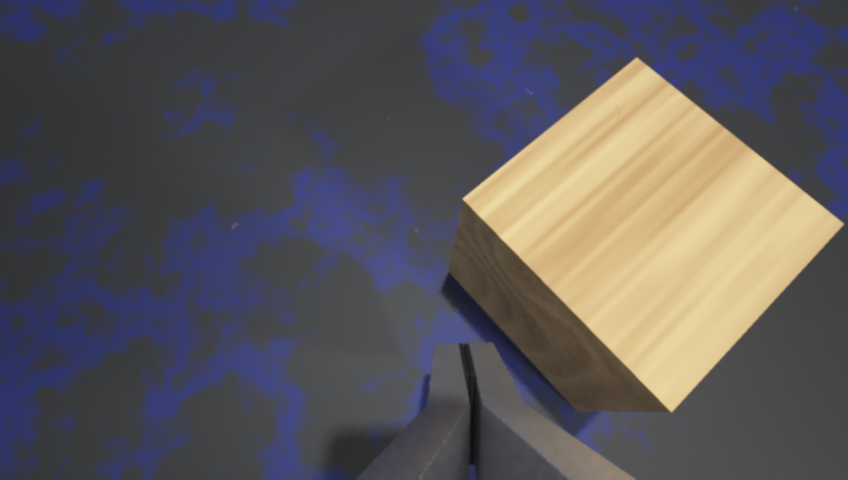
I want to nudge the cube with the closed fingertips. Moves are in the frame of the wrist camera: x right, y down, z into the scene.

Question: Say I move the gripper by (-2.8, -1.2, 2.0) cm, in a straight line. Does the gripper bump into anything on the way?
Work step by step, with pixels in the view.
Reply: Path of the gripper's tip: (463, 385) to (357, 321)
Height above the table: 2.9 cm to 1.4 cm
Nothing is in the way.
Answer: No

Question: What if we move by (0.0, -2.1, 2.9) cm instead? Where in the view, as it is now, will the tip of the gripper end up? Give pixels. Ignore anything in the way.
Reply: (455, 286)

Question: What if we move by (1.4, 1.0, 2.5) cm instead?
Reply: (503, 392)

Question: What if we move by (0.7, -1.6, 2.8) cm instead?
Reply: (480, 302)
